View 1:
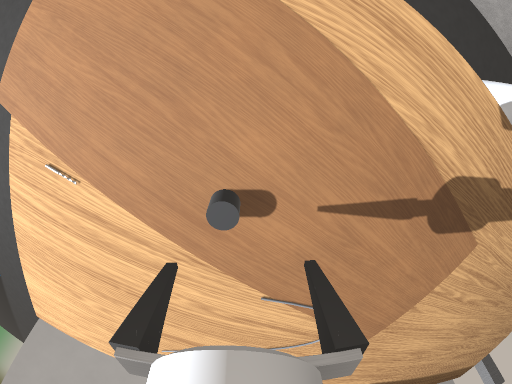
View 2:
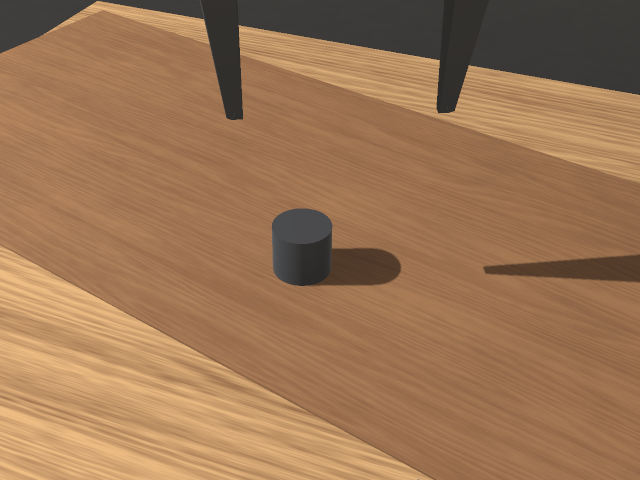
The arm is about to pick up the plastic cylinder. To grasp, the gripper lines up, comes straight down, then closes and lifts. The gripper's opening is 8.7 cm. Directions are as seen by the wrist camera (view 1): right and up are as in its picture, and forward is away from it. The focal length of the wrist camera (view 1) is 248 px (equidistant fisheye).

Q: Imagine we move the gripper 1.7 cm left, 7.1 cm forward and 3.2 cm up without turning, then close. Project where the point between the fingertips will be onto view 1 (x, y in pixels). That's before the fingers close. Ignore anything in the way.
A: (226, 210)

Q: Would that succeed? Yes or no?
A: Yes
